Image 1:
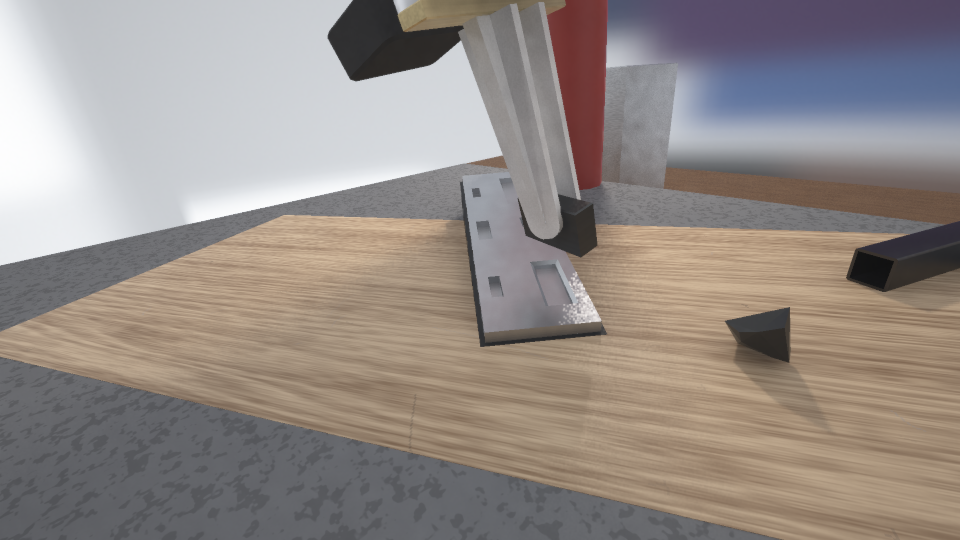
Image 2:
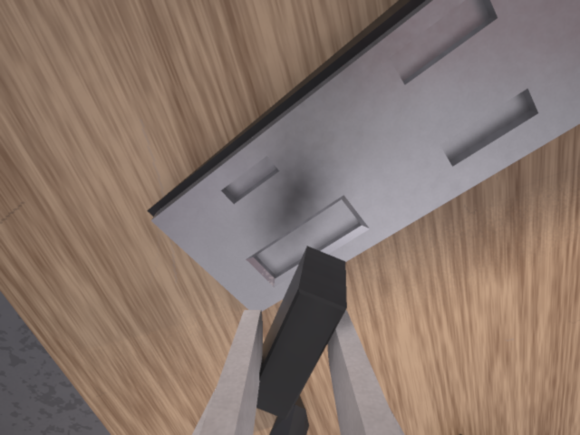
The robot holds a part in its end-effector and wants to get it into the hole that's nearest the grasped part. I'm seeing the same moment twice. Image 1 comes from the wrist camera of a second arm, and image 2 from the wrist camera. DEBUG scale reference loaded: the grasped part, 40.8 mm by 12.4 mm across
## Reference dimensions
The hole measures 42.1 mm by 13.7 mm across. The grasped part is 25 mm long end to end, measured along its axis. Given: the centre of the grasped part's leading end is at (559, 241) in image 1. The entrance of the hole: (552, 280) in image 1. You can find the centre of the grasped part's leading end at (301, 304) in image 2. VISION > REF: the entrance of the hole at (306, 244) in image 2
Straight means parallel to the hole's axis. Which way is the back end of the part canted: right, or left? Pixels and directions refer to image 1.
It's canted left.

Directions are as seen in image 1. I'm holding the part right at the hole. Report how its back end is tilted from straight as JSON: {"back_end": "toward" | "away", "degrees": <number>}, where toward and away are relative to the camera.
{"back_end": "toward", "degrees": 4}

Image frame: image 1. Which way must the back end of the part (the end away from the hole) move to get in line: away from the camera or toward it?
Away from the camera

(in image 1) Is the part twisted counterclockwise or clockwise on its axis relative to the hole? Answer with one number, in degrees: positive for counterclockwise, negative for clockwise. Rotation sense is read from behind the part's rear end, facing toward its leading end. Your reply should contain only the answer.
32

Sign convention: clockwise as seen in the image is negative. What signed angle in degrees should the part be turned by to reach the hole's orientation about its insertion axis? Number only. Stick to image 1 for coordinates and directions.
-32

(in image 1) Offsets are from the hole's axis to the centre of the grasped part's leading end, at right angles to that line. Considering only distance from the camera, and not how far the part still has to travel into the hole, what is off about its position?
It is too close to the camera

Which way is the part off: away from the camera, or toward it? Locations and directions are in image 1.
toward

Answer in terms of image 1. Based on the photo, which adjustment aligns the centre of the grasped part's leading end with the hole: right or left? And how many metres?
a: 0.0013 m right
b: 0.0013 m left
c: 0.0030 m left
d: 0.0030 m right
c

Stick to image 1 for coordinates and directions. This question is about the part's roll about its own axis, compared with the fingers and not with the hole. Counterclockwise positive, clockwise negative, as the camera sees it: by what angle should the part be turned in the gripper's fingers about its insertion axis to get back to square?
21°

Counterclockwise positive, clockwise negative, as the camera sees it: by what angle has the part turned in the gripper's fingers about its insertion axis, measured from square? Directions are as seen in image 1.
-21°
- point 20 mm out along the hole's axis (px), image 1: (553, 251)
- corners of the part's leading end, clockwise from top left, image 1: (527, 236), (541, 227), (595, 247), (580, 257)
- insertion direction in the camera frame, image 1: [0.06, 0.84, 0.54]
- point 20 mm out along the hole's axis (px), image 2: (308, 277)
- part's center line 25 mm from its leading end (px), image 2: (291, 360)
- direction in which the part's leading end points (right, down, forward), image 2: [0.13, -0.35, 0.93]
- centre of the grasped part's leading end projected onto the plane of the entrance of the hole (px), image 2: (299, 253)
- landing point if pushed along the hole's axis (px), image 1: (557, 285)
